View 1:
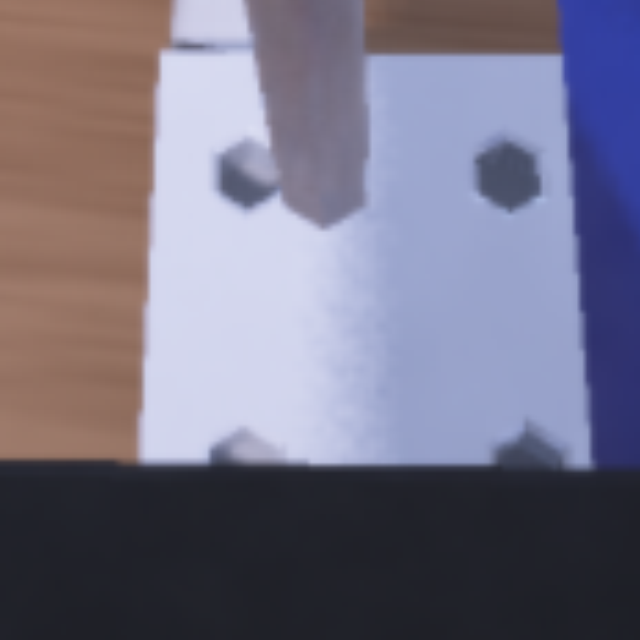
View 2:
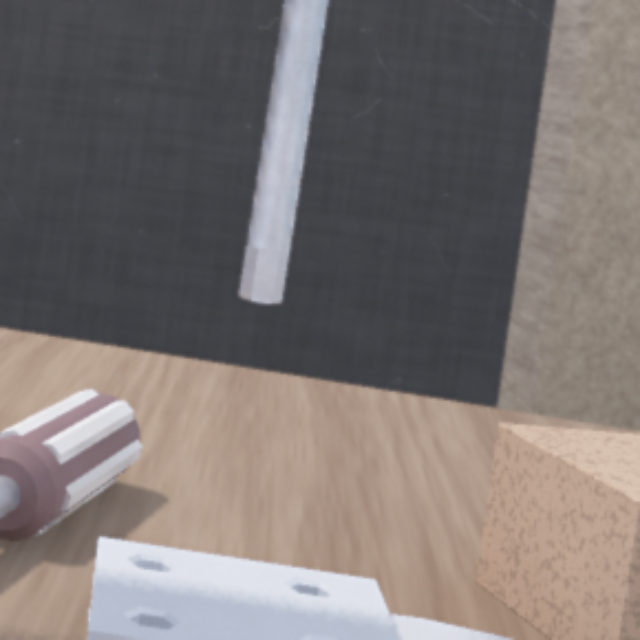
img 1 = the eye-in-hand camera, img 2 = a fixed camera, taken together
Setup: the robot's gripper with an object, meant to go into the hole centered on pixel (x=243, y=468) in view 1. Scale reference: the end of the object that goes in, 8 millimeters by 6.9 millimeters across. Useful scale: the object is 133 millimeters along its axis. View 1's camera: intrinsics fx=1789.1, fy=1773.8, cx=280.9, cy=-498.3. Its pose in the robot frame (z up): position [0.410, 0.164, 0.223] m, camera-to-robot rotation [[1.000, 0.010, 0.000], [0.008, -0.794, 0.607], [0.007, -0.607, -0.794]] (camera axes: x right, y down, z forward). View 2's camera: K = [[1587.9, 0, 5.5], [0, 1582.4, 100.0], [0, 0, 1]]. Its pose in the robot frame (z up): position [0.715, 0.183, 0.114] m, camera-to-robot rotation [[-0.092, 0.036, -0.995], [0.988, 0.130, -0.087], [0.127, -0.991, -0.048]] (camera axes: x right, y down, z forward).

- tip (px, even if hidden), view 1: (325, 184)
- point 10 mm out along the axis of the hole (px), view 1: (242, 451)
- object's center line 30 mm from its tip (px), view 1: (309, 48)
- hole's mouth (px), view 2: (152, 562)
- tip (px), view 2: (259, 300)
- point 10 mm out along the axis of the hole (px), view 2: (159, 513)
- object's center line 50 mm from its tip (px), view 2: (300, 40)
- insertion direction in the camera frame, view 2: [-0.13, 0.99, 0.05]
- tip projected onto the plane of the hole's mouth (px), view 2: (220, 585)
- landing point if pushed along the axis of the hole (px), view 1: (311, 335)

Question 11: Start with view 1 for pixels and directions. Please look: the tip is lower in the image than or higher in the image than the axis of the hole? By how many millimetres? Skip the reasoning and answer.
higher, 13.0 mm

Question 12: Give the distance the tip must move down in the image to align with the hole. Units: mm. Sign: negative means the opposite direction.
13.0

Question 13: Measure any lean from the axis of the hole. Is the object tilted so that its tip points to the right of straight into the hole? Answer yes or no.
yes

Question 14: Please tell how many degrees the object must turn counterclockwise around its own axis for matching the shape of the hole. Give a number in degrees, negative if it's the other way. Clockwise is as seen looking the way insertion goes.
0

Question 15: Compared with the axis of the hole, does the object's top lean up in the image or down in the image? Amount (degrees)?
up, 1°

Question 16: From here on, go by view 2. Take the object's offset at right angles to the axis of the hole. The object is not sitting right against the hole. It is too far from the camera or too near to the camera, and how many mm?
Too near to the camera, by 6.4 mm.

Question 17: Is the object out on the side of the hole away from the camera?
No
